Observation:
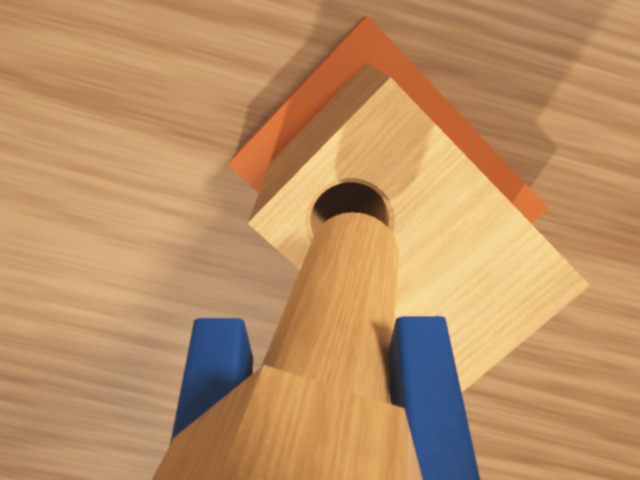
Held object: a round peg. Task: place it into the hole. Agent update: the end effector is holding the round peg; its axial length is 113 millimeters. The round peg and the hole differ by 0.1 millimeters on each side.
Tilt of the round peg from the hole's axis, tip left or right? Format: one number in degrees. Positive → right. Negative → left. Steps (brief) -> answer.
Tip at (354, 254)
50 mm back along its center line: (326, 375)
If it were straight, that would be at (371, 357)
The difference has a component of 47.5 px left
At about 6.06 px/mm, that's 47.5 / 6.06 = 7.8 mm
Its tail end leans asin(7.8 / 50) = 9° that way, so its tip points right
So: 9
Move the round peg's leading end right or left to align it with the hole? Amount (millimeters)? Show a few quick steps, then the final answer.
Tip at (354, 254), hole at (350, 222)
Gap along the axis ≈ 21.2 mm
Pushed straight in, it lands at (349, 228)
Its miss has a component of 1.2 px left
Scale that way ≈ 3.71 px/mm
Offset = 1.2 / 3.71 = 0.3 mm
So: 0.3 mm right
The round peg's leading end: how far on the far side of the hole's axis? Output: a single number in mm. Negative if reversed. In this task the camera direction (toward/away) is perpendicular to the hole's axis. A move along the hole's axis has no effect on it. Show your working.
Tip at (354, 254), hole at (350, 222)
Gap along the axis ≈ 21.2 mm
Pushed straight in, it lands at (349, 228)
Its miss has a component of 6.0 px to the far side
Scale that way ≈ 3.54 px/mm
Offset = 6.0 / 3.54 = 1.7 mm
So: 1.7
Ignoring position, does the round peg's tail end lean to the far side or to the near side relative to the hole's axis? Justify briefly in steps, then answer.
Tip at (354, 254)
50 mm back along its center line: (326, 375)
If it were straight, that would be at (371, 357)
The difference has a component of 12.5 px to the far side
At about 5.37 px/mm, that's 12.5 / 5.37 = 2.3 mm
Its tail end leans asin(2.3 / 50) = 3° that way, so its tip points to the near side
So: Far side
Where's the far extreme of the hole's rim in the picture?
(356, 258)
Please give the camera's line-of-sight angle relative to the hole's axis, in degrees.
17
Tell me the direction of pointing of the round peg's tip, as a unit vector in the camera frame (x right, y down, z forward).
[0.14, -0.39, 0.91]
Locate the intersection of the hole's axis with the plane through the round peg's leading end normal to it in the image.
(354, 247)
